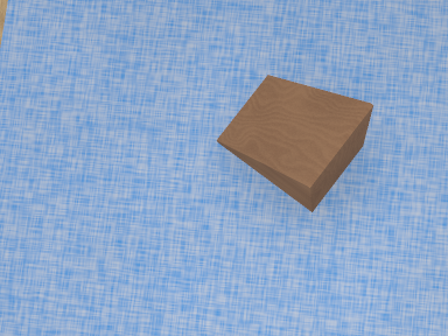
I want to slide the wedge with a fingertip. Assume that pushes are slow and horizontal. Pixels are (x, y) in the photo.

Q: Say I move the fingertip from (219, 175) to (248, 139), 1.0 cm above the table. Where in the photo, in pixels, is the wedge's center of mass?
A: (302, 143)

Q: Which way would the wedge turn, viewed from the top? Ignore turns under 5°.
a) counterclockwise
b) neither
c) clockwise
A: c
